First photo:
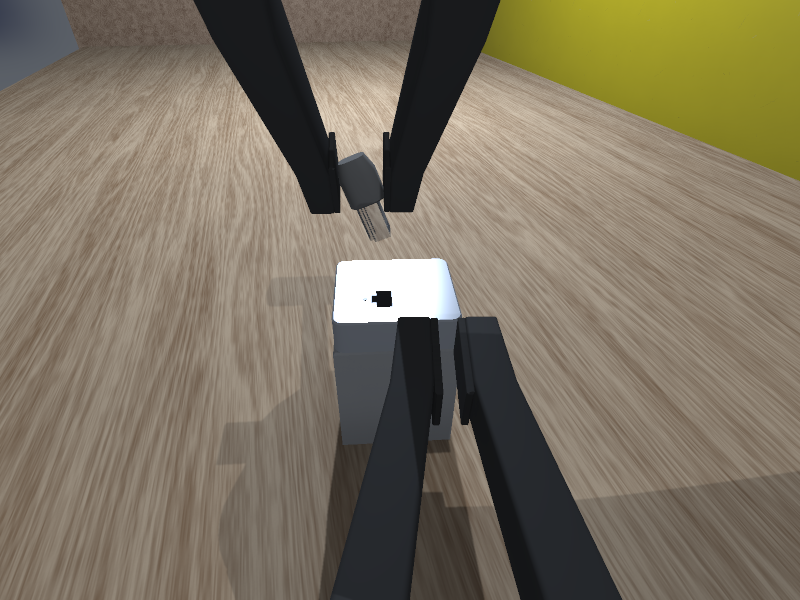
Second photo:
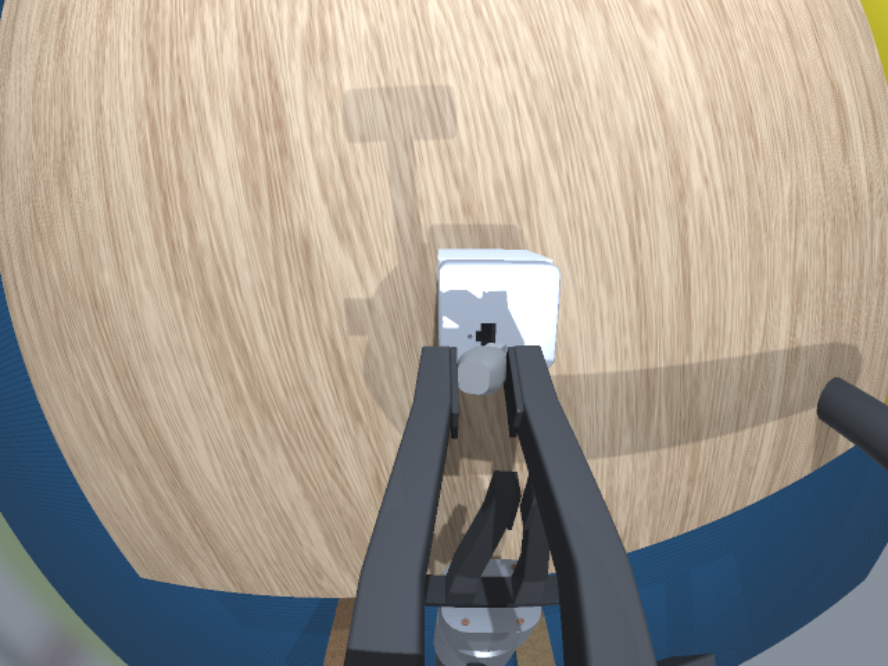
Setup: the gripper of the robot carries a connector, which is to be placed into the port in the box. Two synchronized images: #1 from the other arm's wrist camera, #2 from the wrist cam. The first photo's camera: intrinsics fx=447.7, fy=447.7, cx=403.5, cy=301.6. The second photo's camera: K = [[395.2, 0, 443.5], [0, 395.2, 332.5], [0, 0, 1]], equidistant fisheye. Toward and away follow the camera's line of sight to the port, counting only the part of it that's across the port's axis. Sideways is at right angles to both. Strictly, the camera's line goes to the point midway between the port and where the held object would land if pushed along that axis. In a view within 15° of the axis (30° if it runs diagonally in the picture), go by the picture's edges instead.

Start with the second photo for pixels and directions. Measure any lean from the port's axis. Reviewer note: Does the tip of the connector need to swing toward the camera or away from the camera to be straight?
The tip needs to swing 16° toward the camera.
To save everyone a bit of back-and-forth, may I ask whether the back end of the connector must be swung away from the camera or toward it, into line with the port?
Away
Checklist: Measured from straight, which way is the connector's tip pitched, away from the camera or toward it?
The tip is pitched 16° away from the camera.
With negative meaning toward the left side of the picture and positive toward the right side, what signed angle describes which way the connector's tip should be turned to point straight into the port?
-16°
